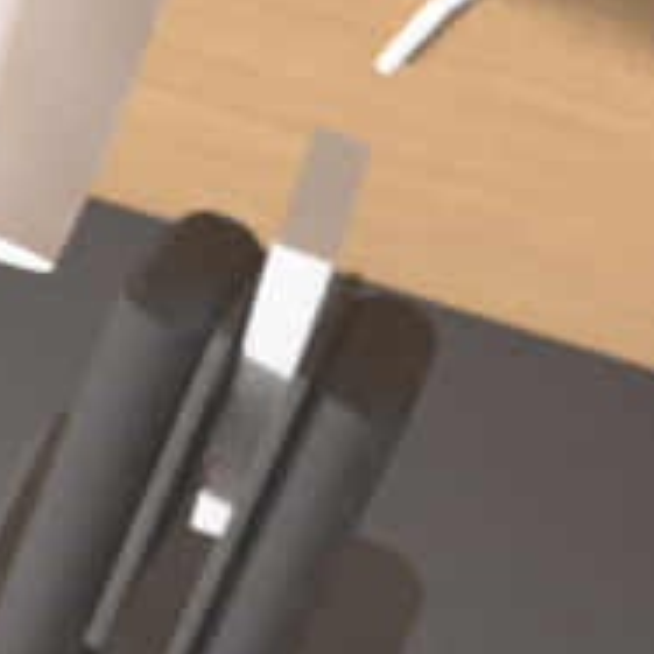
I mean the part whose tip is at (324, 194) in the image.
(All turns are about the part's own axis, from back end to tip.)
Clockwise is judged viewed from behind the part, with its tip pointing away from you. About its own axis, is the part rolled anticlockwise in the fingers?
No
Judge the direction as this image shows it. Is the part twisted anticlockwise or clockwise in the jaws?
Anticlockwise
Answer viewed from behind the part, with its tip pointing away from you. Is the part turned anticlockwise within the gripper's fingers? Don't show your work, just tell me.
No
